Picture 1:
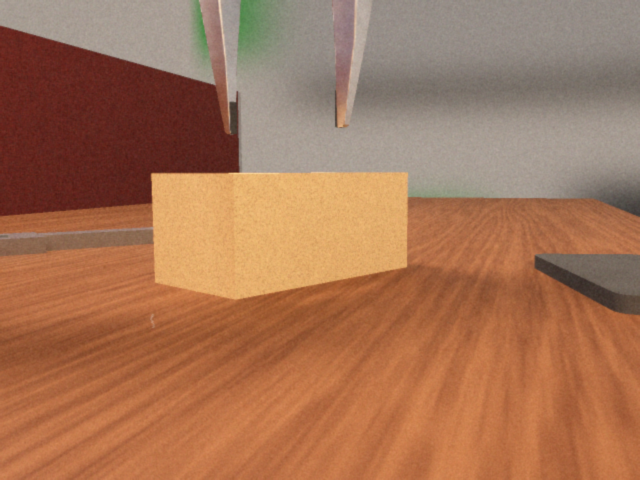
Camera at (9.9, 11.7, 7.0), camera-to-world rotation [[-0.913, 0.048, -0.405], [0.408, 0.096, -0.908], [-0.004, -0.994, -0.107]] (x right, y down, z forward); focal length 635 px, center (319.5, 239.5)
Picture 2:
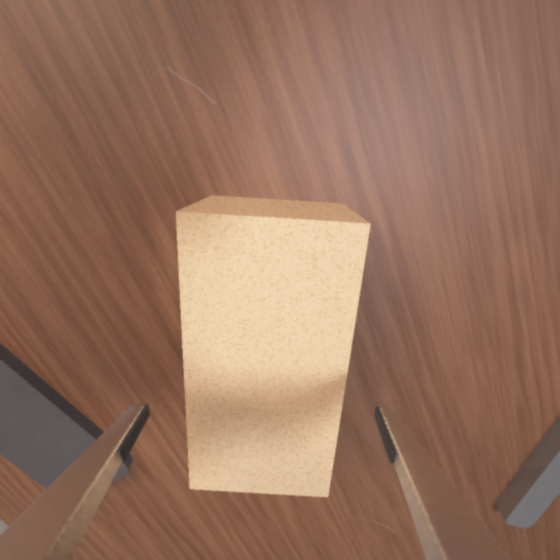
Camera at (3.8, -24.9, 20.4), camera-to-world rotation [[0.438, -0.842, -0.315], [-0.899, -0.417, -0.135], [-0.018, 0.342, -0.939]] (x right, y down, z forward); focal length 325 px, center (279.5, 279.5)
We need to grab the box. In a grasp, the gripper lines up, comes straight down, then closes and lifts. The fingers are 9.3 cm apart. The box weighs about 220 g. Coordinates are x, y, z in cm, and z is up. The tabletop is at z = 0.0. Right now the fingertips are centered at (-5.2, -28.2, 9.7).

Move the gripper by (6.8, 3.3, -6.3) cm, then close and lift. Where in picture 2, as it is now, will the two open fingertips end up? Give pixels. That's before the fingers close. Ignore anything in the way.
(177, 205) and (358, 205)

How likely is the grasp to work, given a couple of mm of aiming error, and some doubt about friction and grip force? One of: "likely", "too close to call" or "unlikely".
too close to call

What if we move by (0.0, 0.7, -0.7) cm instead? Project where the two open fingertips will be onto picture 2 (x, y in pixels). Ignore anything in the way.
(141, 391) and (356, 393)

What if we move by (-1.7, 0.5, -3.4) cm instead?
(156, 382) and (332, 384)
